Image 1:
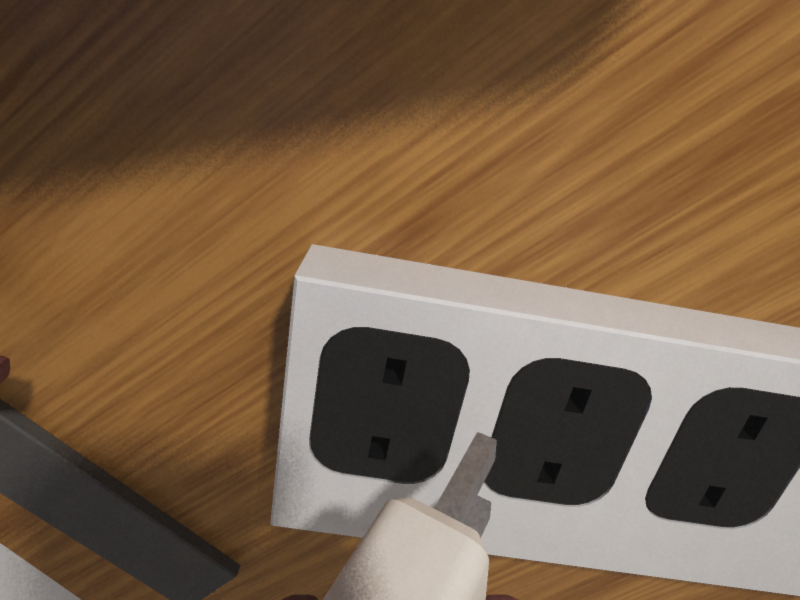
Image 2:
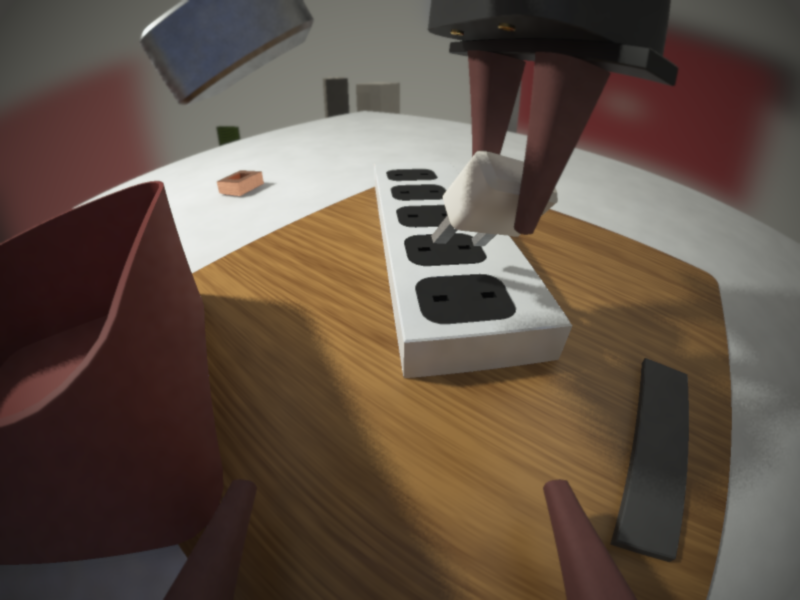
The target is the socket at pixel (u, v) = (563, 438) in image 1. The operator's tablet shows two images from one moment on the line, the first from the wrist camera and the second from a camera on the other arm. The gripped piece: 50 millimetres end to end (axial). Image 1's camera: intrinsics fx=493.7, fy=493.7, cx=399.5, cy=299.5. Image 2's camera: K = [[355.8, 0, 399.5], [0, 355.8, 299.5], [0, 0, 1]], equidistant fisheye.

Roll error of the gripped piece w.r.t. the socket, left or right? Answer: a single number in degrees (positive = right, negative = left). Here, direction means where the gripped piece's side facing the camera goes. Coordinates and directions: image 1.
-10

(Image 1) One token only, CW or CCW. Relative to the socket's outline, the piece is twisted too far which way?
CCW

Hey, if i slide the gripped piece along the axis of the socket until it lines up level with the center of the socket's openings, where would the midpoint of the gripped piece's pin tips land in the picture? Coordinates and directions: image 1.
(475, 428)

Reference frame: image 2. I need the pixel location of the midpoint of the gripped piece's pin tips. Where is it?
(458, 241)

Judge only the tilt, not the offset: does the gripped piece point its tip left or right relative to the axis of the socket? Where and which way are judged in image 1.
right

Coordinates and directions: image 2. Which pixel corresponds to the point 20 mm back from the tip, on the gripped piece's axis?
(481, 217)

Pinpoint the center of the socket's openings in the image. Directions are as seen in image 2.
(444, 248)

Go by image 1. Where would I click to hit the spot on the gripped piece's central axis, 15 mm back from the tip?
(453, 539)

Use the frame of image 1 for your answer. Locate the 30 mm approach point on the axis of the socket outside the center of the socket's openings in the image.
(611, 546)

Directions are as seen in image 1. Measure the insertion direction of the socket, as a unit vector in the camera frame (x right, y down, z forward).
[0.01, -0.41, 0.91]

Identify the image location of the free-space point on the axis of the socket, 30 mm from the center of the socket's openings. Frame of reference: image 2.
(448, 195)

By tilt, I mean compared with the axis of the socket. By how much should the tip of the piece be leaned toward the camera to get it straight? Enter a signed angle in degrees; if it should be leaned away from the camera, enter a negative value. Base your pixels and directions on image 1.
-4°

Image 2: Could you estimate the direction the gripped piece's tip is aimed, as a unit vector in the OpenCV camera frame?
[-0.37, 0.40, 0.84]

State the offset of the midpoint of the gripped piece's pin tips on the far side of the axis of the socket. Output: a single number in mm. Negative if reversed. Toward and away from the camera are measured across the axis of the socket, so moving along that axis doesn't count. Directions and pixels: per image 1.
-9.9

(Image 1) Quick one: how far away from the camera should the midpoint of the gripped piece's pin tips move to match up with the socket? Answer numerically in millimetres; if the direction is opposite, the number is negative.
9.9

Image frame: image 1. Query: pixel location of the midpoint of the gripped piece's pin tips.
(485, 476)

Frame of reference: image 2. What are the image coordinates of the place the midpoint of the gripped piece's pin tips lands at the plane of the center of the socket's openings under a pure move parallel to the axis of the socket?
(455, 269)

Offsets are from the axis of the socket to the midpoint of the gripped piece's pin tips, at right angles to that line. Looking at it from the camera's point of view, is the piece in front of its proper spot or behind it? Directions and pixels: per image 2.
front

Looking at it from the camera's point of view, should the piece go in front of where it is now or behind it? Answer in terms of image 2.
behind

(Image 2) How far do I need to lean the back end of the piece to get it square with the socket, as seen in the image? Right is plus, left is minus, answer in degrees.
-26°
